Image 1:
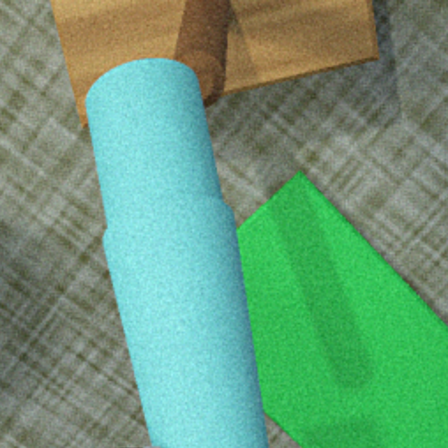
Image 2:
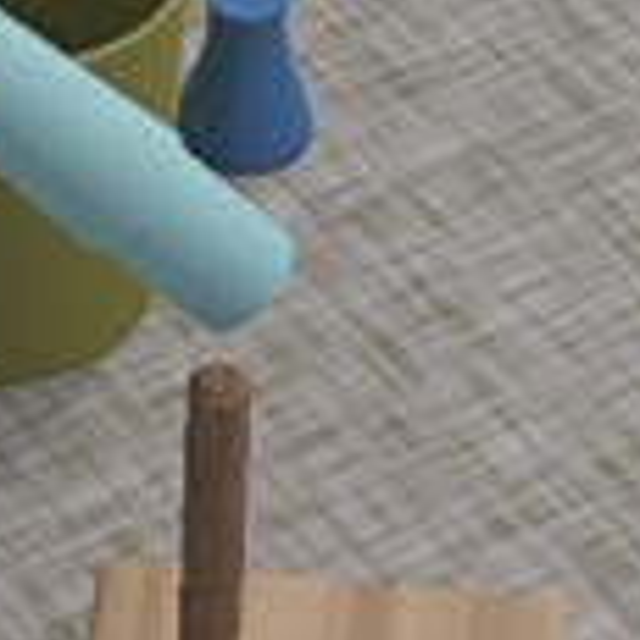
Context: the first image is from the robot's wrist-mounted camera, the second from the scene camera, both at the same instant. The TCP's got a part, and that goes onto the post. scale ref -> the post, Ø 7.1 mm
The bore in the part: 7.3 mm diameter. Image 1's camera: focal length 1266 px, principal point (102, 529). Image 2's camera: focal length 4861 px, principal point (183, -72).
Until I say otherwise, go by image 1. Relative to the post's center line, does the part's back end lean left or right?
Right
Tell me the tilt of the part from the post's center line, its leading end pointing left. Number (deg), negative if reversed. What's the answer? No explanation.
+13
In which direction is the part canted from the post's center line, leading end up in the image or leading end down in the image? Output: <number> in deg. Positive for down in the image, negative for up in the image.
-42
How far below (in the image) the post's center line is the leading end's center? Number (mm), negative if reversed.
-0.7
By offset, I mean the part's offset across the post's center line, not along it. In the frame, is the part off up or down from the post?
up
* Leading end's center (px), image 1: (141, 93)
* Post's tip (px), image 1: (196, 83)
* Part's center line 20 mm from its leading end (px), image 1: (171, 243)
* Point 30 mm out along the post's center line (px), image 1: (187, 149)
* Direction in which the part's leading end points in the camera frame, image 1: [-0.16, -0.95, 0.27]
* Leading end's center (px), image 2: (247, 281)
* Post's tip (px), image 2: (219, 376)
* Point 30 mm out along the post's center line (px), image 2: (228, 171)
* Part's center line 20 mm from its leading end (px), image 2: (117, 181)
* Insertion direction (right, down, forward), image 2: [-0.02, 0.77, 0.64]
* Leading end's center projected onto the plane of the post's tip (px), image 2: (244, 339)
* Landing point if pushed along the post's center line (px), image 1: (146, 77)
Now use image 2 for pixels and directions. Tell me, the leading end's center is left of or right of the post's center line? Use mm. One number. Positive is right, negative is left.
+2.5
